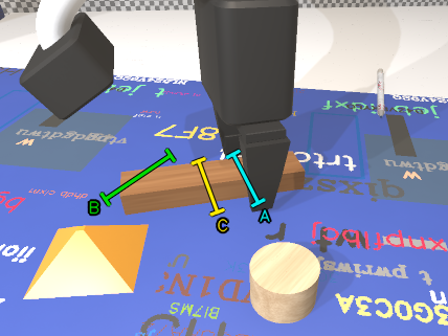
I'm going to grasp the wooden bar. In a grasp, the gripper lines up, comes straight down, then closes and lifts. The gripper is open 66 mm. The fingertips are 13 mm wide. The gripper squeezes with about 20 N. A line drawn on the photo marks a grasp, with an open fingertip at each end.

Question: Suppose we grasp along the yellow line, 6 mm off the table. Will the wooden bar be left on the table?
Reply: No.
